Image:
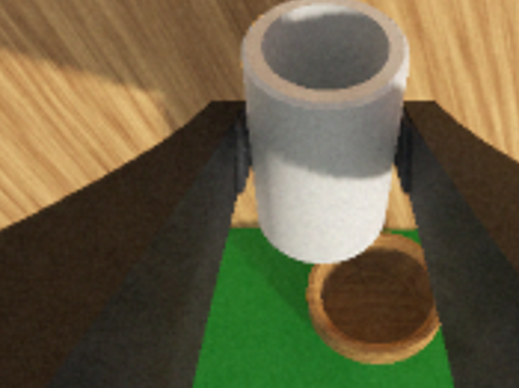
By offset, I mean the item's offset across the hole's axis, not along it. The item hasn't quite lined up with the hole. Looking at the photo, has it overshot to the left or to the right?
It has overshot to the left.
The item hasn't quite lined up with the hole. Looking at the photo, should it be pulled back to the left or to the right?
It should be pulled back to the right.
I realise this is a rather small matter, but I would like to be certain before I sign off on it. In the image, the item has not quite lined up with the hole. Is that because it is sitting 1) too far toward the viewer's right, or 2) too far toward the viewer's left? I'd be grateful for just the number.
2
